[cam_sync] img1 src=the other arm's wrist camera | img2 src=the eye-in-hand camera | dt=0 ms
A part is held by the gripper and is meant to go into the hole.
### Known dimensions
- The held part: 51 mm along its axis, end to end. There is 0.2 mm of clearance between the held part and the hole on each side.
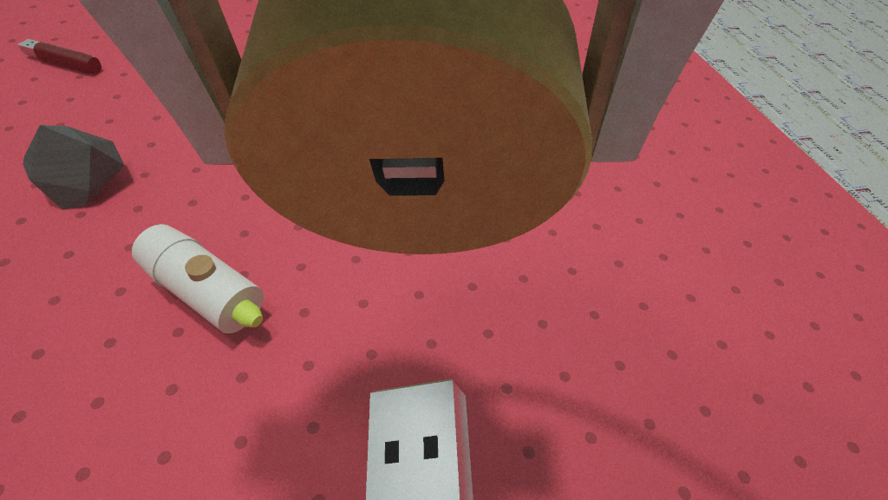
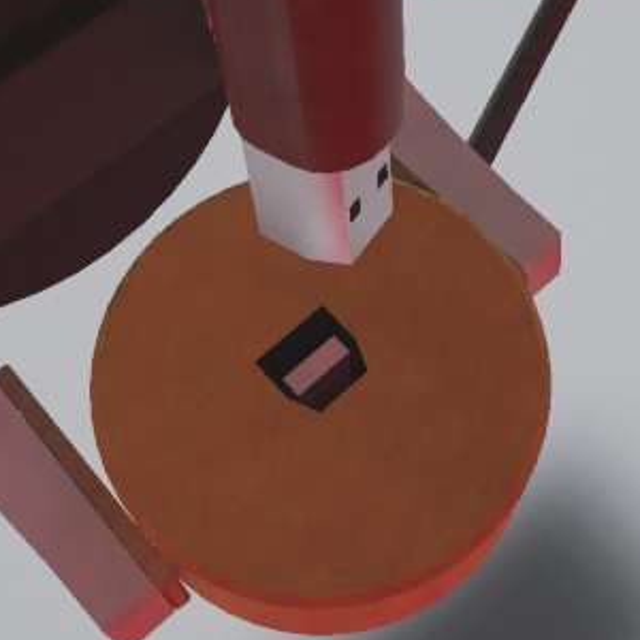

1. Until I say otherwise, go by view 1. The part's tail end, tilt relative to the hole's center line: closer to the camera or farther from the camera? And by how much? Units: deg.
9.3° closer
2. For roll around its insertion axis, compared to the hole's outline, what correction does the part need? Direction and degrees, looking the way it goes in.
Clockwise 14.3°
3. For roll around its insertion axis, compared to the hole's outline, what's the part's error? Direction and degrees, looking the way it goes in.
Counterclockwise 14.3°
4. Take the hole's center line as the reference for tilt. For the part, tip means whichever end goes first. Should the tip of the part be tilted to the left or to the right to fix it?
The tip should be tilted to the right.
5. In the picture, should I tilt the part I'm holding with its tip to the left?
No
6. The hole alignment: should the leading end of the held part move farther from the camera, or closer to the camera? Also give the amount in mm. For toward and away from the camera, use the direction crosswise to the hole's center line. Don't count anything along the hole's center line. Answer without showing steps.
0.3 mm farther
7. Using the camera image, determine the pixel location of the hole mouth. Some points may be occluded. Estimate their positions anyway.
[409, 178]
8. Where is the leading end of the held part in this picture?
[423, 396]
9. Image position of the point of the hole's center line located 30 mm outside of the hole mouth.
[393, 443]
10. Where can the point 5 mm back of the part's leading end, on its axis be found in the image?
[425, 450]
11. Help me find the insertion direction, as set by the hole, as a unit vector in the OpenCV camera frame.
[0.02, -0.89, 0.45]
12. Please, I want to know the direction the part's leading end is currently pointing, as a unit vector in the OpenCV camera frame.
[-0.04, -0.81, 0.58]
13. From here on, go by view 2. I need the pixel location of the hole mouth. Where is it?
[316, 362]
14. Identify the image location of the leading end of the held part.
[331, 219]
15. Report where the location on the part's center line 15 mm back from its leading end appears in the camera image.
[314, 81]
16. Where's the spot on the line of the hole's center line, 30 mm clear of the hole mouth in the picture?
[302, 213]
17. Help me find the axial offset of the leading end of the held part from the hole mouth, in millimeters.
25.7
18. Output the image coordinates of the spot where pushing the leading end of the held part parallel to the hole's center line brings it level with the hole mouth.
[337, 344]
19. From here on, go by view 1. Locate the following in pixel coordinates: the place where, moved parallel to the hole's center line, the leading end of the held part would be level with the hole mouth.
[431, 177]
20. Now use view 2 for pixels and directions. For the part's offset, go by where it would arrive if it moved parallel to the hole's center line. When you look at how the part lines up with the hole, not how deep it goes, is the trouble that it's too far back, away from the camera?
Yes
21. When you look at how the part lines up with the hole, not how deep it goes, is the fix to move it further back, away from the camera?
No
